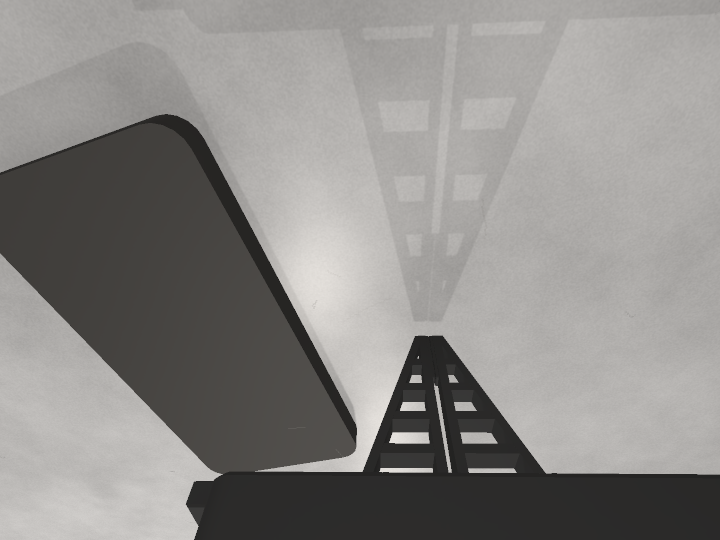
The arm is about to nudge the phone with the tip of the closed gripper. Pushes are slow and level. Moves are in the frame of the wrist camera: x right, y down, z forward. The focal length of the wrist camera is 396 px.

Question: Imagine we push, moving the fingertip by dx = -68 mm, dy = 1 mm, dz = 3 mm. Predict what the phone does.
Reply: It slides along with almost no turn.

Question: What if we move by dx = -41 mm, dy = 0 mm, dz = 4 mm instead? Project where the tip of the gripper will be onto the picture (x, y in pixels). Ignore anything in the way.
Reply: [315, 338]

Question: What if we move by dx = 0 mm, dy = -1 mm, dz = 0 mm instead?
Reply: [428, 338]

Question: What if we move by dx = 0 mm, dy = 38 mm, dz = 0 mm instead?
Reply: [428, 445]

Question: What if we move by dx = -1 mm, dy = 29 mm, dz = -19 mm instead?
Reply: [437, 445]
